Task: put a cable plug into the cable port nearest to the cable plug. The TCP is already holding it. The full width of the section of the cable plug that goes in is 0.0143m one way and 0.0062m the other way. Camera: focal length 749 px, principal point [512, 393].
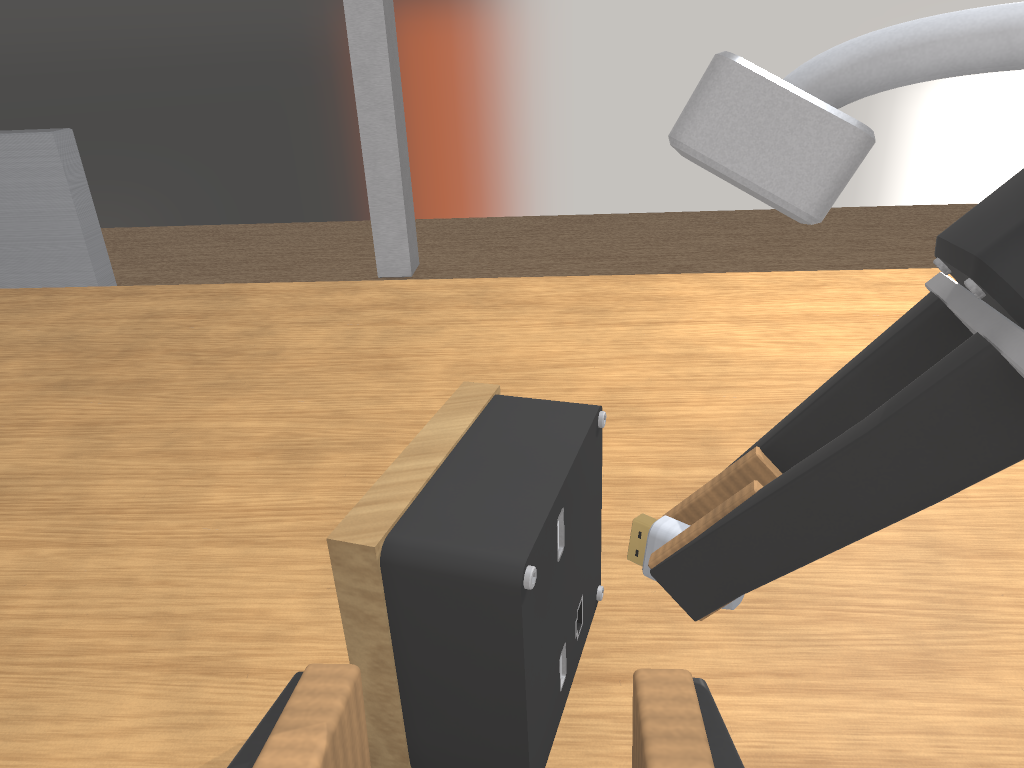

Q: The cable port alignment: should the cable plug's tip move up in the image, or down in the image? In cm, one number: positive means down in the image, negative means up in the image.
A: +0.31

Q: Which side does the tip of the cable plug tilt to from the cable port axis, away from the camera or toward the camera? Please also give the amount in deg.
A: away, 16°

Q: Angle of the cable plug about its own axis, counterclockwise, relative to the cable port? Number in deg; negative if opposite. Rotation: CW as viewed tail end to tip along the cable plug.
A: -9

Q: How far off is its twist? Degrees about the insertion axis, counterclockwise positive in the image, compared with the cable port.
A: -9

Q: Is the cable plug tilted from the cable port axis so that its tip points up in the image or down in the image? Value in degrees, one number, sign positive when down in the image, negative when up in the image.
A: -14

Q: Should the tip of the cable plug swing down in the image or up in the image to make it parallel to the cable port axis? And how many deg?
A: down, 14°

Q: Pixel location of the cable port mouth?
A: [560, 534]

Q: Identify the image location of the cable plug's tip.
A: [634, 536]

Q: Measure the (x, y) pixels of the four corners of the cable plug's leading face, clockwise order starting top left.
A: [632, 519], [642, 512], [636, 552], [626, 560]

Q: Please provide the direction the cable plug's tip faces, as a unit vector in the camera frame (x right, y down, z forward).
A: [-0.77, -0.28, 0.57]

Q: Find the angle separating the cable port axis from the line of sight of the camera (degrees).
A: 78°

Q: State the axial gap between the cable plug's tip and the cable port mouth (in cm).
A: 2.30 cm

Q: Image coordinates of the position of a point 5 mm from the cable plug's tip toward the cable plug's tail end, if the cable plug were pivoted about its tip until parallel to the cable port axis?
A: [650, 538]

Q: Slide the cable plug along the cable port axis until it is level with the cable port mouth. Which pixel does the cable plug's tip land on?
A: [561, 524]
